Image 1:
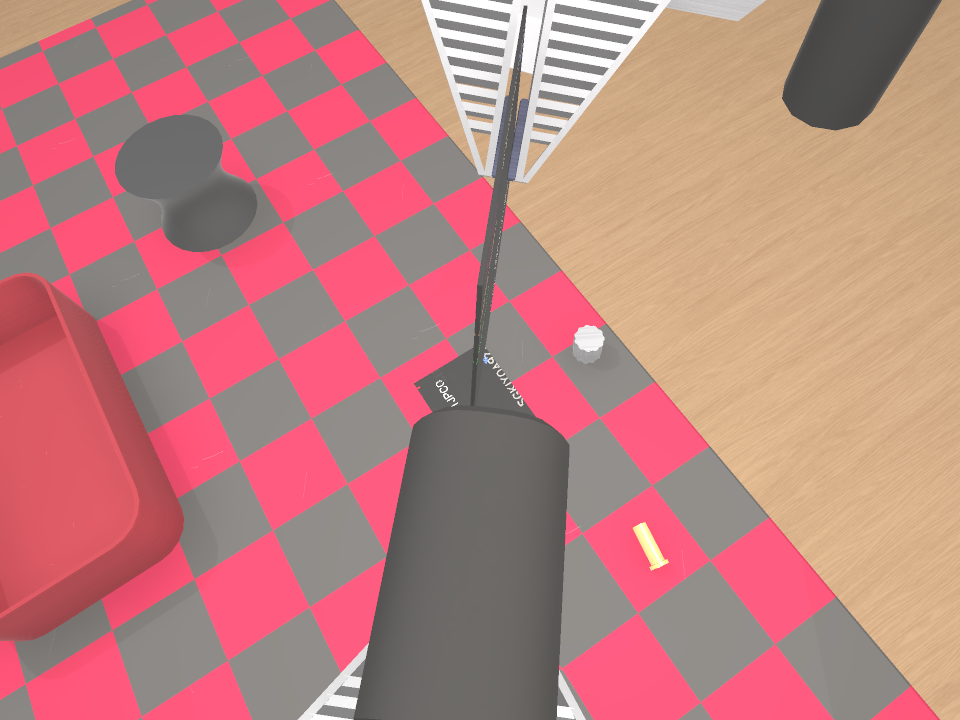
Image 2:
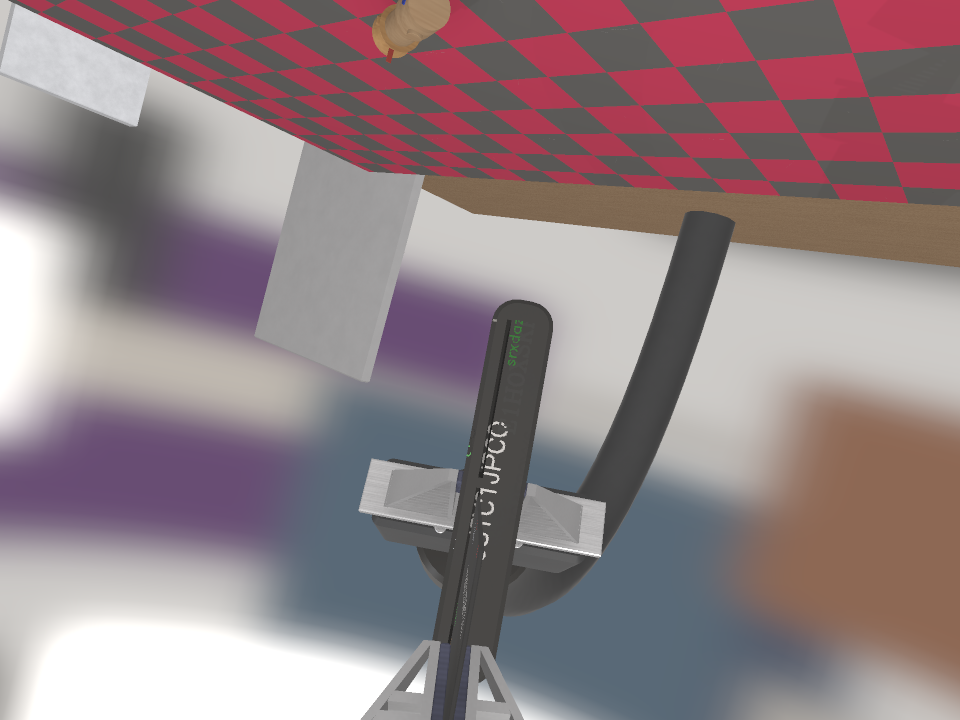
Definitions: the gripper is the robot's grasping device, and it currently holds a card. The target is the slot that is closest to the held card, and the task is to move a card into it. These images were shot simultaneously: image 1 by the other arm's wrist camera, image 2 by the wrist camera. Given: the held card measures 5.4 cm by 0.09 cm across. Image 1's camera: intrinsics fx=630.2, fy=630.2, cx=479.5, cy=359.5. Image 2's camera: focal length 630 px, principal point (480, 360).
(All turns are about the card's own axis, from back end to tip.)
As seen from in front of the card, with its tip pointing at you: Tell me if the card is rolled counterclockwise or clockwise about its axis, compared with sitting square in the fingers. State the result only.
Counterclockwise
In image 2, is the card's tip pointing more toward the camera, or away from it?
Away
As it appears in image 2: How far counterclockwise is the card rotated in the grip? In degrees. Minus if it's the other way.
-4
